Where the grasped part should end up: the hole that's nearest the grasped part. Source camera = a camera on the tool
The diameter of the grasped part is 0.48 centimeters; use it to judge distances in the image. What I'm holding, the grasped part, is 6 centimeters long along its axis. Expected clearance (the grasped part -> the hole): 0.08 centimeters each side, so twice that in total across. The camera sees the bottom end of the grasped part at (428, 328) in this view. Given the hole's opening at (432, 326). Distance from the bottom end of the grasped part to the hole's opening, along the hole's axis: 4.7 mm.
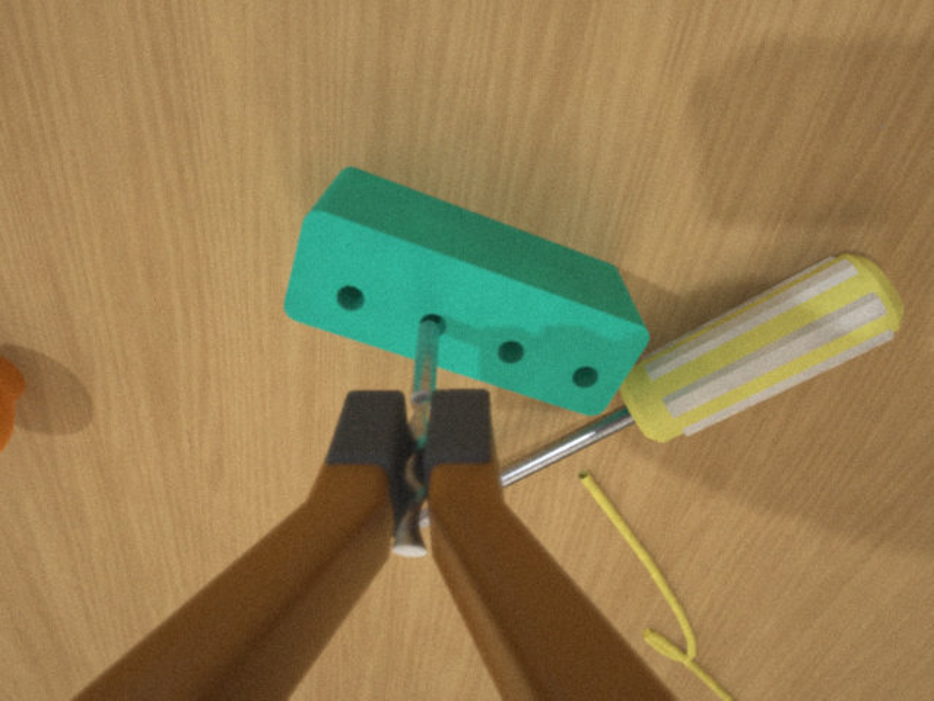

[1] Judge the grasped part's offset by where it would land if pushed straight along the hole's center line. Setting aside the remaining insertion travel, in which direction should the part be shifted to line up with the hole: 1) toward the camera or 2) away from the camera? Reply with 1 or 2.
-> 2
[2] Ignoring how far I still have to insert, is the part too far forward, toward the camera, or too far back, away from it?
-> It's too far forward.
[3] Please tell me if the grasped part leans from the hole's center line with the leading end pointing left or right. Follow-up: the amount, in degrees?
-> 2° left
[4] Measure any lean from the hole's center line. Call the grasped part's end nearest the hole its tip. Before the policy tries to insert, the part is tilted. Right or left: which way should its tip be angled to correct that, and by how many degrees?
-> Right, 2 degrees
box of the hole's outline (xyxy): [418, 313, 446, 337]
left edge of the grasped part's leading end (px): (420, 327)
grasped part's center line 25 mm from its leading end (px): (423, 395)
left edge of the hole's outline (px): (419, 323)
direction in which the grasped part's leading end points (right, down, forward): [-0.01, -0.53, 0.85]
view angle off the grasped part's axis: 30°
